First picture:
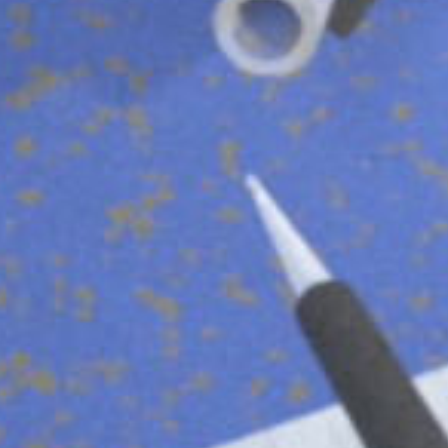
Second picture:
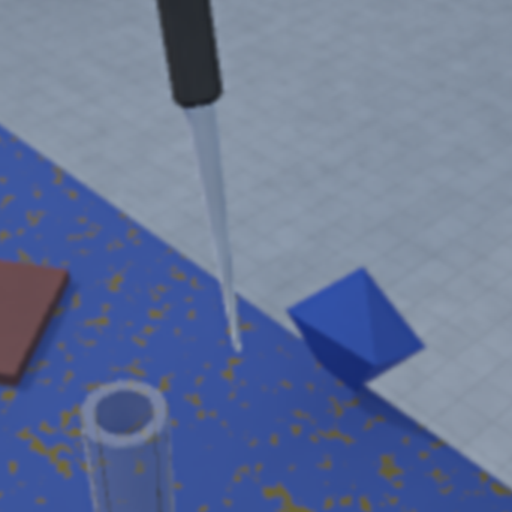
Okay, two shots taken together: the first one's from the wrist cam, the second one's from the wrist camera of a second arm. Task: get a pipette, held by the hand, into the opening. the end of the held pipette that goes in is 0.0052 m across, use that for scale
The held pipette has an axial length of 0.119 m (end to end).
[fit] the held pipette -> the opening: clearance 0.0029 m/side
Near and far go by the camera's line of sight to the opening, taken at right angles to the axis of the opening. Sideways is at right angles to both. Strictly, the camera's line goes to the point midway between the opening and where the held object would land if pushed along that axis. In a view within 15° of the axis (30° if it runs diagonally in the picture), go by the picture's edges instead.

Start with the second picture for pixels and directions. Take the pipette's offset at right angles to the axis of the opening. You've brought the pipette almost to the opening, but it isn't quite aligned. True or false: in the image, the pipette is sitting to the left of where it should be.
False
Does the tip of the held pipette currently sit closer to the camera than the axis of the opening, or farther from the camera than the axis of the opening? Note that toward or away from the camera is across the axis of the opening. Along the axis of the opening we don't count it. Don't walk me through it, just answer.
farther
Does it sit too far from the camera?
Yes.
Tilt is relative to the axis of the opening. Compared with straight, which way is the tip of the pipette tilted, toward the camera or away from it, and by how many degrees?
Toward the camera, 20°
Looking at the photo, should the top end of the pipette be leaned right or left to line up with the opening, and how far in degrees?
Right, 7°
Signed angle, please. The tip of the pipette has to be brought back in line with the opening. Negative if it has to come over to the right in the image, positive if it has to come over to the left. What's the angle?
7°
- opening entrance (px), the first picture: (266, 27)
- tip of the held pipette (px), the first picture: (250, 179)
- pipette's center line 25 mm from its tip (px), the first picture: (289, 245)
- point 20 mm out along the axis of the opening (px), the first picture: (245, 71)
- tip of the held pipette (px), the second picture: (237, 350)
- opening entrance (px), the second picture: (124, 412)
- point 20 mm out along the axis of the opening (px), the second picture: (115, 333)
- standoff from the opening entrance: 10.2 mm
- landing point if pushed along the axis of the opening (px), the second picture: (237, 389)
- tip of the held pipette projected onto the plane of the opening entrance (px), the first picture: (260, 152)
